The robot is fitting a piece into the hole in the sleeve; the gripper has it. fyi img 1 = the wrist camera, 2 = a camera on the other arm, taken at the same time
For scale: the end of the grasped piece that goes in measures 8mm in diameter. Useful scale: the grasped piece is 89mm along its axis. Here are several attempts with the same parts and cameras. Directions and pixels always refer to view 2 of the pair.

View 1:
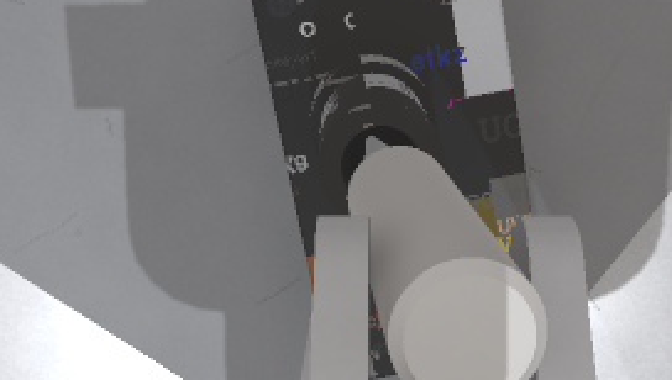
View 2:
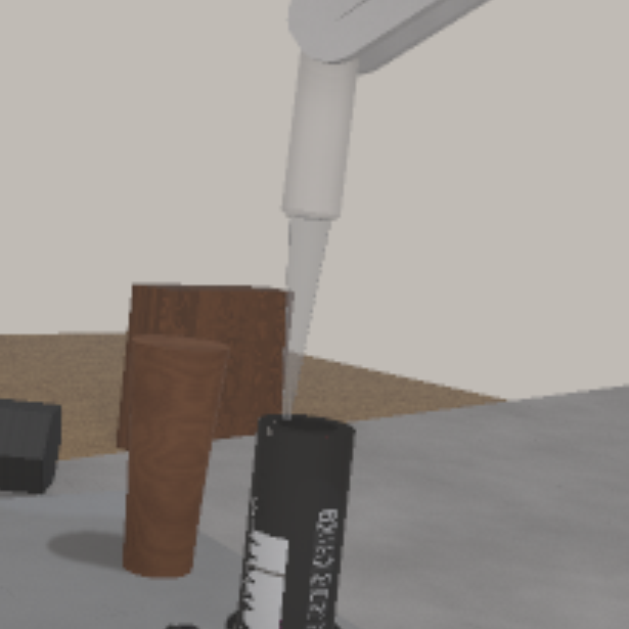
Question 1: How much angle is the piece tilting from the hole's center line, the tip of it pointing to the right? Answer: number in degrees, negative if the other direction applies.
-1

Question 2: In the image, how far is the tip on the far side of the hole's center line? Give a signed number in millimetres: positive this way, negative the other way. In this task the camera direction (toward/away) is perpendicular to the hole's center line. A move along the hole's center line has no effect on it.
-0.3
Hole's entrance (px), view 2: x=306, y=424
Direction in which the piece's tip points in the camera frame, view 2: [-0.12, 0.99, -0.02]

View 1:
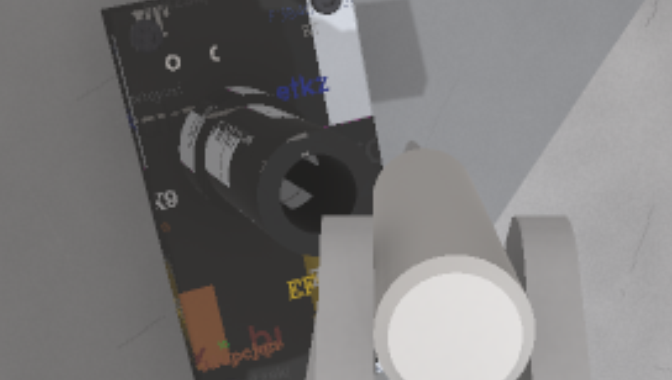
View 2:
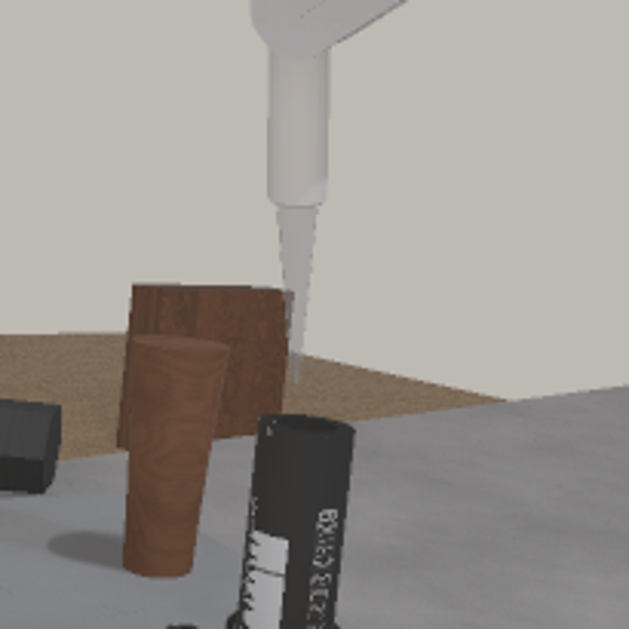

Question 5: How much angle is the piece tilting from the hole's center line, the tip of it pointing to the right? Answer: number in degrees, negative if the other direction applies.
5

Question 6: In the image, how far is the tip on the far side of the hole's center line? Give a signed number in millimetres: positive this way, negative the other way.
14.0
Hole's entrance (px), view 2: x=306, y=424
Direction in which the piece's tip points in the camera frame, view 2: [-0.01, 0.94, 0.33]

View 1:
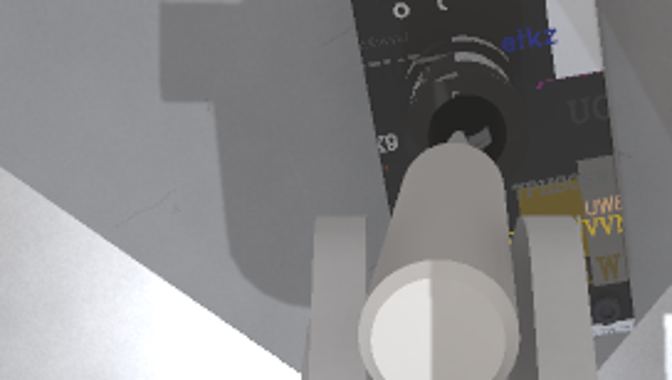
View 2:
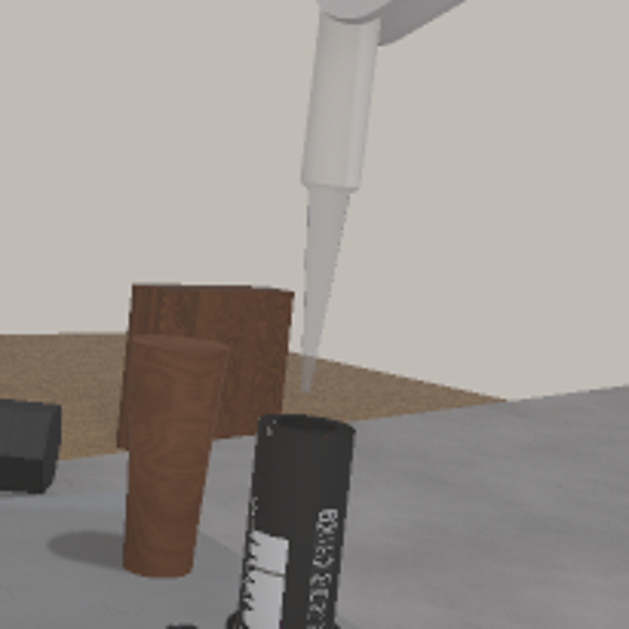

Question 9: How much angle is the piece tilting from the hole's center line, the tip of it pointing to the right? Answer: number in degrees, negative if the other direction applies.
-1

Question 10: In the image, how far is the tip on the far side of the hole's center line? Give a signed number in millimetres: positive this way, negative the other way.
-1.2
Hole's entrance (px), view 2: x=306, y=424
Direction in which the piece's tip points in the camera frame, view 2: [-0.12, 0.99, 0.06]
